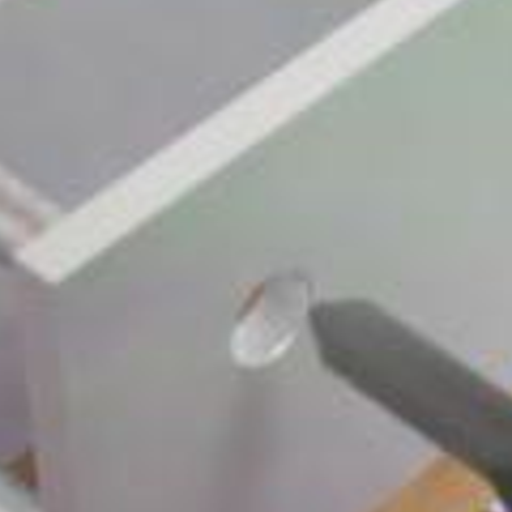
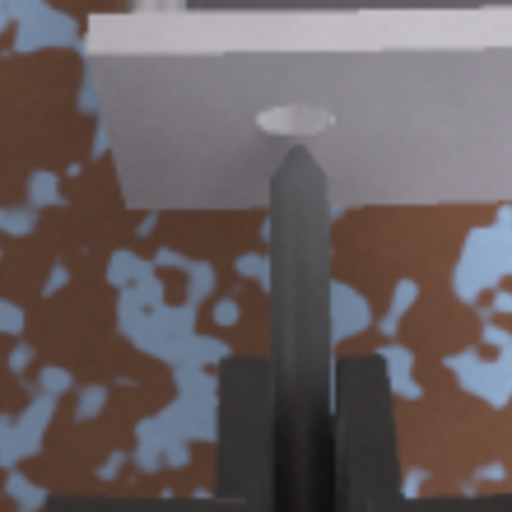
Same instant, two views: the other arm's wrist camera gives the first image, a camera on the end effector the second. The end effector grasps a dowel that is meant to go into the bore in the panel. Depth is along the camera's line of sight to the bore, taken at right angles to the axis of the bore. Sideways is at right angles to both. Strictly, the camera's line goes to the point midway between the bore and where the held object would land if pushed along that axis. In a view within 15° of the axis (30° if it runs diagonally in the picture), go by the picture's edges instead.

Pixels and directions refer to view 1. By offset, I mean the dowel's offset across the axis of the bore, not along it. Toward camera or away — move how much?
2.4 mm away from the camera.
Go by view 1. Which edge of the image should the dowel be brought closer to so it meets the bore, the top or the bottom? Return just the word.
bottom
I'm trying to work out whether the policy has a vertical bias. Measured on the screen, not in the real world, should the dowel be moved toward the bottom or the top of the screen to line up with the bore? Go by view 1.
Bottom
